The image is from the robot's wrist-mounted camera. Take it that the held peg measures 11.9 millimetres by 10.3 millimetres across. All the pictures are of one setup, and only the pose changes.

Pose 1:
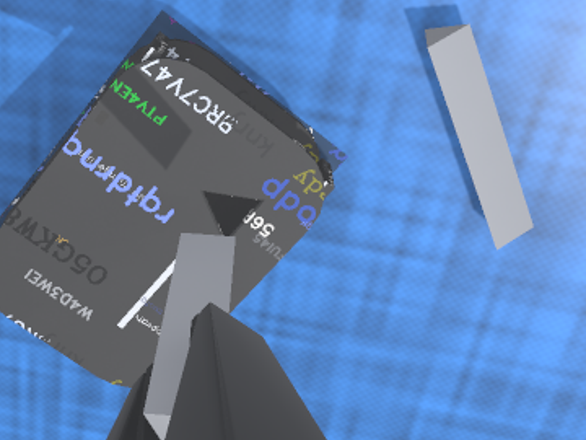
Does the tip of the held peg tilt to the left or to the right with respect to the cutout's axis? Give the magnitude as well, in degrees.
right, 0.1°
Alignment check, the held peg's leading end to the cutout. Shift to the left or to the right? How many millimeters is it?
right, 4 mm
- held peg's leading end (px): (207, 248)
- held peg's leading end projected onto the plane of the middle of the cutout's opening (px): (214, 198)
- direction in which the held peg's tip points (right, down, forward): [0.04, -0.41, 0.91]
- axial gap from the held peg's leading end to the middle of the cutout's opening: 27 mm

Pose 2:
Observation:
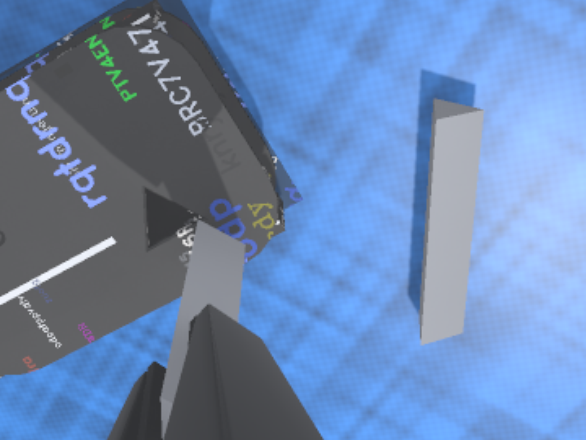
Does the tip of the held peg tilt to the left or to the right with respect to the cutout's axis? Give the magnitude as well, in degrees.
right, 2.0°
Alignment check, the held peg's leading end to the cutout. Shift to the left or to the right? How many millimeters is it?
left, 11 mm
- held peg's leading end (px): (214, 243)
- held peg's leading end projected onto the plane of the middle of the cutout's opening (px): (214, 237)
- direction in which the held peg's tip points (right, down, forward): [0.06, -0.41, 0.91]
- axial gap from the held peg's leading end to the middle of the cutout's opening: 3 mm

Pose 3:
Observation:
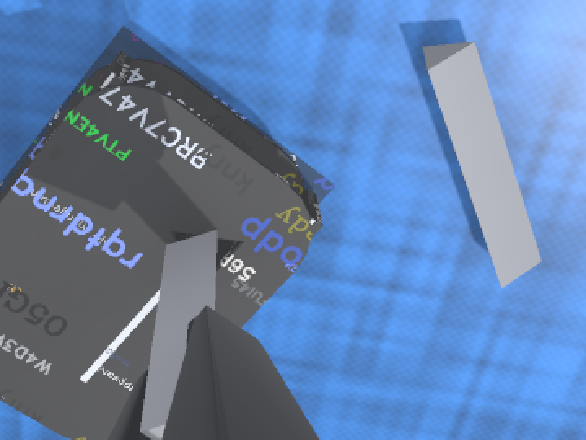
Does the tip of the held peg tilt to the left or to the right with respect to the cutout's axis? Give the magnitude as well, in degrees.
0.0°
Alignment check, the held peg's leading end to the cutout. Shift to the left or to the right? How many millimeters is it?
right, 2 mm
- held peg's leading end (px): (197, 250)
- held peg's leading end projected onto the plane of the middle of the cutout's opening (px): (197, 250)
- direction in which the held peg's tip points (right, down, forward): [0.00, -0.41, 0.91]
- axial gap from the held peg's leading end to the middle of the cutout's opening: 0 mm

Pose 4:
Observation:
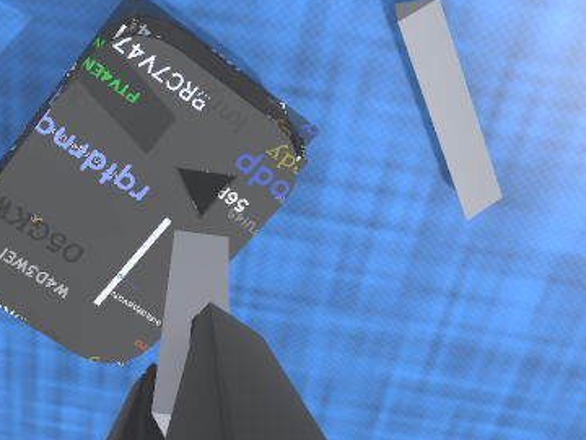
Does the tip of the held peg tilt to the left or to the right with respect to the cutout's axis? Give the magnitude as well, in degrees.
0.0°
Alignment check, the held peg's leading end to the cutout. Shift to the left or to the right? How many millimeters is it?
0 mm
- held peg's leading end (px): (199, 247)
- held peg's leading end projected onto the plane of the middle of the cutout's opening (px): (204, 188)
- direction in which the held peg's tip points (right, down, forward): [0.00, -0.41, 0.91]
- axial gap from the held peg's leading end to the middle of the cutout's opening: 30 mm

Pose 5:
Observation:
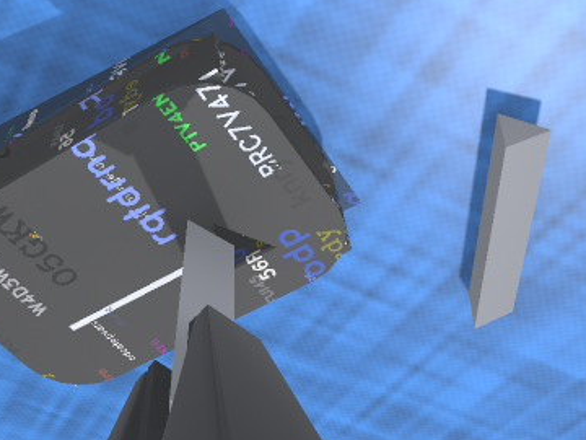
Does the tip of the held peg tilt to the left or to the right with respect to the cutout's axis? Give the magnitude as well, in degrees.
right, 2.3°
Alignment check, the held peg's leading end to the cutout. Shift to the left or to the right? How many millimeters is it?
right, 7 mm
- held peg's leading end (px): (202, 244)
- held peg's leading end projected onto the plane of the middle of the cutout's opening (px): (202, 239)
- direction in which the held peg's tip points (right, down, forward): [0.00, -0.41, 0.91]
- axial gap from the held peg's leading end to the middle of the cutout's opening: 2 mm

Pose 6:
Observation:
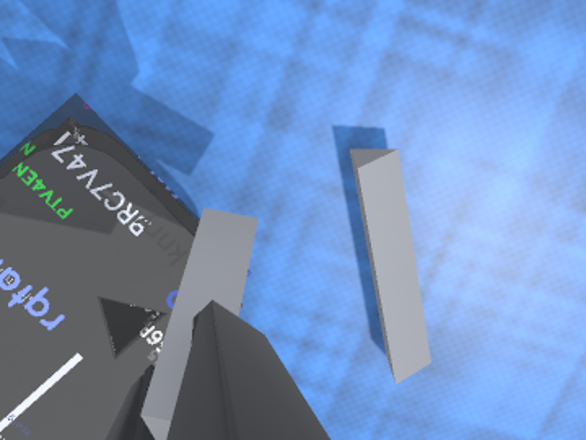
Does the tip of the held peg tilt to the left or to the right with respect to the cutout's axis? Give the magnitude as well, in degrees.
right, 18.2°
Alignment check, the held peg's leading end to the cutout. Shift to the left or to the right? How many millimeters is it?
left, 26 mm
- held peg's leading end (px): (228, 226)
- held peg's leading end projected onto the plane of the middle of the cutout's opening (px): (226, 221)
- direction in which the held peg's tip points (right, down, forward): [0.14, -0.51, 0.85]
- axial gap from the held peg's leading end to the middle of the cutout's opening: 3 mm

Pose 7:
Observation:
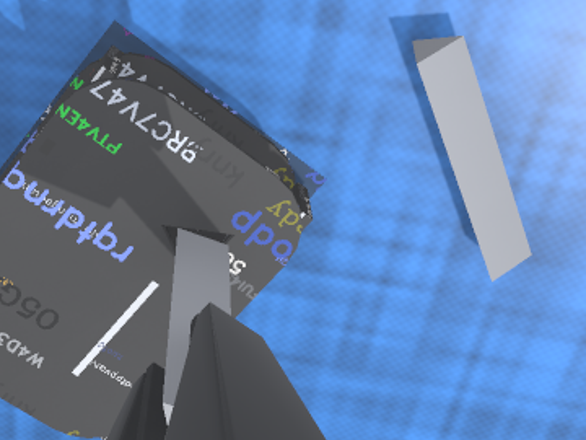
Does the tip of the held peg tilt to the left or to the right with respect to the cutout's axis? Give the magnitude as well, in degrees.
left, 0.9°
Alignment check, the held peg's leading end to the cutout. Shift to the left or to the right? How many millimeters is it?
left, 1 mm
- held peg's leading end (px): (197, 249)
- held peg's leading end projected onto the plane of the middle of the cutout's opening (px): (198, 246)
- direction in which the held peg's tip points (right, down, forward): [-0.02, -0.39, 0.92]
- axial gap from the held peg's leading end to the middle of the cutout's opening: 1 mm

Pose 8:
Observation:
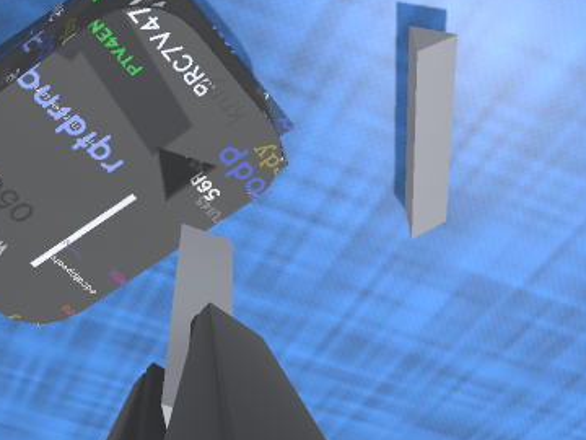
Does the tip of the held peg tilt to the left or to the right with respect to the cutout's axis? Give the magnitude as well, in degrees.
right, 6.5°
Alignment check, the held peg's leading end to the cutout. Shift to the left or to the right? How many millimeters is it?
left, 2 mm
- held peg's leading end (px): (201, 245)
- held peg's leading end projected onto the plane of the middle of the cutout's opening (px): (192, 184)
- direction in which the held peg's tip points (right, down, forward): [0.00, -0.41, 0.91]
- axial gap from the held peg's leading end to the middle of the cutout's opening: 24 mm
